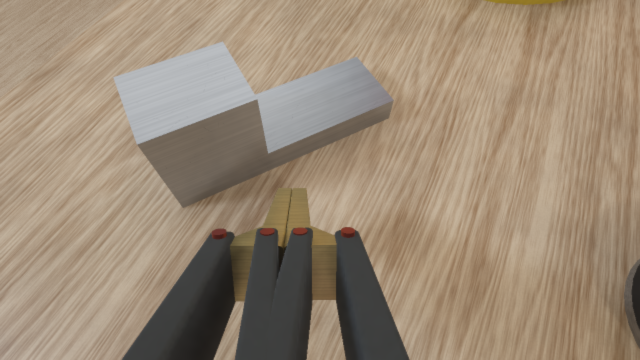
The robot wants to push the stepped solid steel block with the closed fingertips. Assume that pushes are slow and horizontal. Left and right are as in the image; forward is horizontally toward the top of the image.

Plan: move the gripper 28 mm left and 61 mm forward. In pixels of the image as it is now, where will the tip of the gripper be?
(245, 105)

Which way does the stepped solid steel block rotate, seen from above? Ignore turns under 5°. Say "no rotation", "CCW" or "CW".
CCW
